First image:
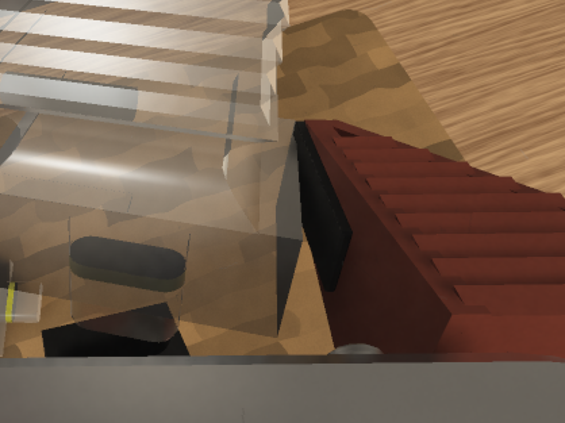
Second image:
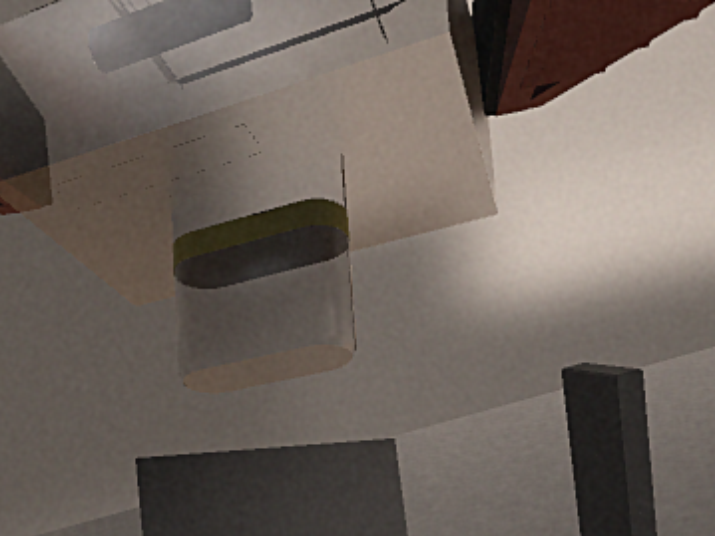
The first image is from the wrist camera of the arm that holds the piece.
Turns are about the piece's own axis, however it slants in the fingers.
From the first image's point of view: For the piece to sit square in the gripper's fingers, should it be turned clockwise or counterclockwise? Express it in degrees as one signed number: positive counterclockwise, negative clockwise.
12
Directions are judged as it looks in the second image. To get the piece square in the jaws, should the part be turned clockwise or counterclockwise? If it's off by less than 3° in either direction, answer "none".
clockwise
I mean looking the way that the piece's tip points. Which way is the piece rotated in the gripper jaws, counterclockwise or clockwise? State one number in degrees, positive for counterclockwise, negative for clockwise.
-12
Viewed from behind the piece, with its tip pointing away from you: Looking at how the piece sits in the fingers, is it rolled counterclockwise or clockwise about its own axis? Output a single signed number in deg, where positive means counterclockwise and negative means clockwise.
-12
